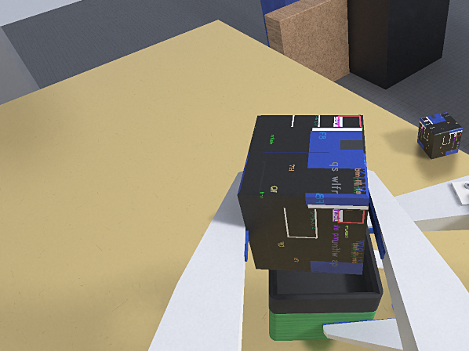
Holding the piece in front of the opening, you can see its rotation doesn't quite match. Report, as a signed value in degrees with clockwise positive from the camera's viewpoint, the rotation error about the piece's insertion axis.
+8 degrees
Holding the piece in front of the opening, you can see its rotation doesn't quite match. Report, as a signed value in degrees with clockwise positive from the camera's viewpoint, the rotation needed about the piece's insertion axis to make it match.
-8 degrees
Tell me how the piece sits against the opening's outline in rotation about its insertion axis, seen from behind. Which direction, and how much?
Clockwise, 8 degrees
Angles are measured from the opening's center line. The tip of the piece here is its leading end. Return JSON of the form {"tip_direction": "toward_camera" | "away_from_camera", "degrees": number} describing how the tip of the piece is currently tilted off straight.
{"tip_direction": "away_from_camera", "degrees": 2}
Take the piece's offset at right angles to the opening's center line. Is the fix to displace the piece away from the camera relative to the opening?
Yes
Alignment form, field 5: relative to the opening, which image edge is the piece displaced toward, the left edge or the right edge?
Left edge
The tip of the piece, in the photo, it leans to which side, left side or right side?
right
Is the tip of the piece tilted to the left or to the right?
The tip is tilted to the right.
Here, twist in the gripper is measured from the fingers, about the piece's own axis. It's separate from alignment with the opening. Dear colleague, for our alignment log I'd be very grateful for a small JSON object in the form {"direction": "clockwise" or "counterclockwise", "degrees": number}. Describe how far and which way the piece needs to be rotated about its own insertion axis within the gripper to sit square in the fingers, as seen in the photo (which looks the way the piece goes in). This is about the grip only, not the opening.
{"direction": "counterclockwise", "degrees": 8}
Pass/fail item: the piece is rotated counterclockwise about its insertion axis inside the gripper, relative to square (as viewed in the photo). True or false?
False
